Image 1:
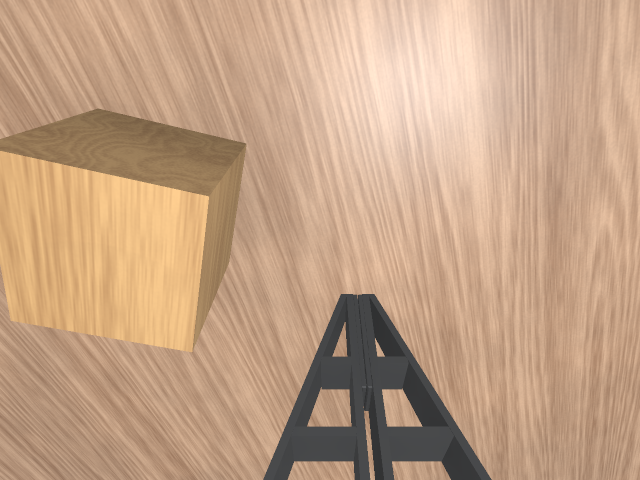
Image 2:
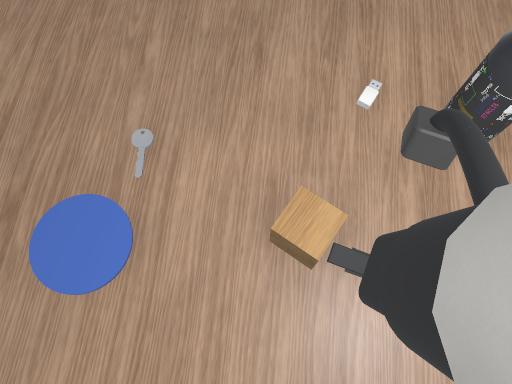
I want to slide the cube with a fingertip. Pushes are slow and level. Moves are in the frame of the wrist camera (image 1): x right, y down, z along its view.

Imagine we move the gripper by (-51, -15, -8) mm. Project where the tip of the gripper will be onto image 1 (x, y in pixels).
(168, 255)

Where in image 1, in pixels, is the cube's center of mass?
(142, 222)

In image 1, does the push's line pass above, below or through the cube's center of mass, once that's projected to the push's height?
Through it

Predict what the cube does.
It slides along with almost no turn.

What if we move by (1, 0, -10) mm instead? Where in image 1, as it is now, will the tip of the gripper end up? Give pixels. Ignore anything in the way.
(365, 314)

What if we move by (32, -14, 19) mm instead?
(444, 256)

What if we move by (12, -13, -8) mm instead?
(402, 263)

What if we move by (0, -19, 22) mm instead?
(350, 241)

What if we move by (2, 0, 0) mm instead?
(365, 307)
